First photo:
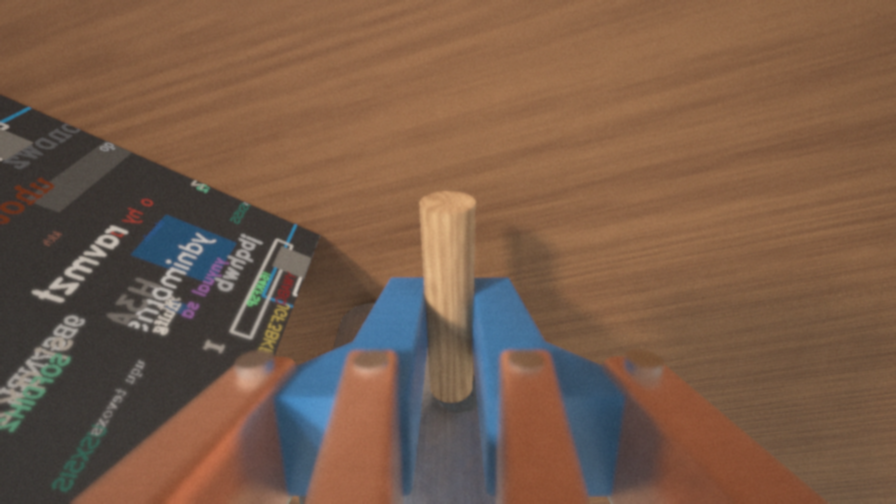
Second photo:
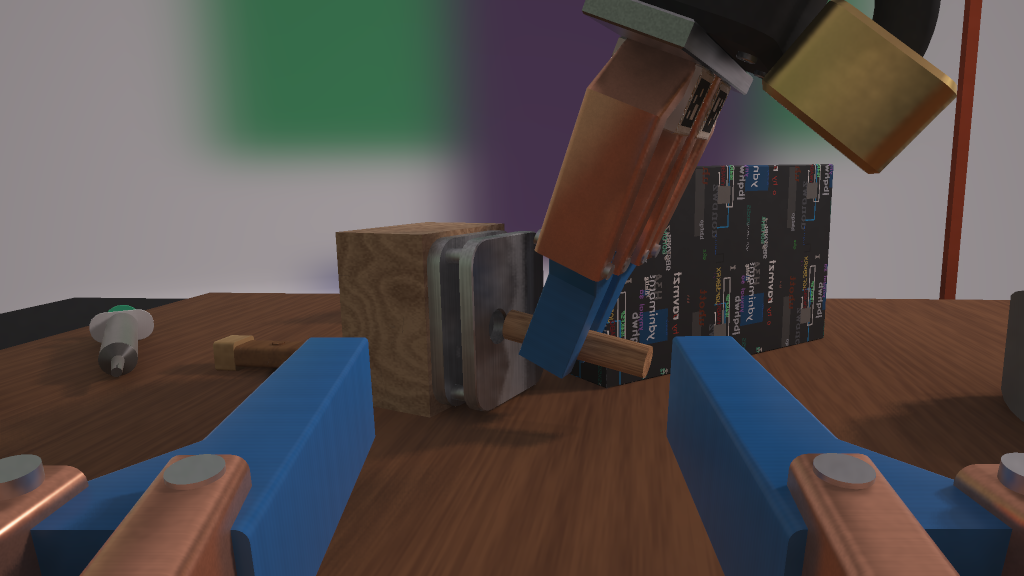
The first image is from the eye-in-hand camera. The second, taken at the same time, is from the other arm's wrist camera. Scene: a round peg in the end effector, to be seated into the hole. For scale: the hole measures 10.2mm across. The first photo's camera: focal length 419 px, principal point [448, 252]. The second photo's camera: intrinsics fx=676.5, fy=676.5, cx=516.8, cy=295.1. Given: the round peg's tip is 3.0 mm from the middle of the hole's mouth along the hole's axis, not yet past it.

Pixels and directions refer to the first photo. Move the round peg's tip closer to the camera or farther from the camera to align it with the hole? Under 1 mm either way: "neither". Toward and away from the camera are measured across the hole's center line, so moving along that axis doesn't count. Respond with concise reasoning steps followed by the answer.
The first photo: tip at [451, 385], hole at [458, 390]
The second photo: tip at [509, 324], hole at [498, 326]
Let g be the gap along the axis, d the offset away from the first photo's camera, and s the offset to the right in the first photo
s ≈ -2.0 mm
In the first photo it looks 0.9 mm out along the axis: 0.52 g + 0.85 d + 0.02 s = 0.9
In the second photo it looks 3.5 mm out along the axis: 0.86 g + 0.06 d - 0.51 s = 3.5
Solving: g = 2.9 mm, d = -0.7 mm
Final answer: neither
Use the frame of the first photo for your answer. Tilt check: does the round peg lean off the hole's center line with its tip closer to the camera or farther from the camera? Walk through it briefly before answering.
If it were straight, the round peg would be seen about 32° from end-on
It's seen about 42° from end-on
Its rear end leans 42 - 32 = 10° farther from the camera, so its tip points closer to the camera
Final answer: Closer
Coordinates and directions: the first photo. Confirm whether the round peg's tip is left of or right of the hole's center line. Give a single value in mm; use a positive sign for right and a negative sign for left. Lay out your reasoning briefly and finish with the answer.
Tip at [451, 385], hole at [458, 390]
Gap along the axis ≈ 3.0 mm
Pushed straight in, it lands at [450, 392]
Its miss has a component of 8.4 px left
Scale that way ≈ 4.19 px/mm
Offset = 8.4 / 4.19 = 2.0 mm
Final answer: -2.0
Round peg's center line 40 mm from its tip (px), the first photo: [448, 234]
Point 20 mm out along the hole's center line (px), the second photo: [553, 332]
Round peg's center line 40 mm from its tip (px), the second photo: [626, 356]
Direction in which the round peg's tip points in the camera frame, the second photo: [-0.90, -0.23, 0.38]
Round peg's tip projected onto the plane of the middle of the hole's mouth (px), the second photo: [501, 323]
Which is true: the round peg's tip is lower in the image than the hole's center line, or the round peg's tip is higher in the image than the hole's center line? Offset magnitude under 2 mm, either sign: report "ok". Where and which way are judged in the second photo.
ok
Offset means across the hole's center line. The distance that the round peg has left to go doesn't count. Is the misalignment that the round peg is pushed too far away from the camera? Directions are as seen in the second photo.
Yes
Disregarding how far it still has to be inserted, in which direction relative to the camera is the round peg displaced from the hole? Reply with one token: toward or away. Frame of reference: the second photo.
away
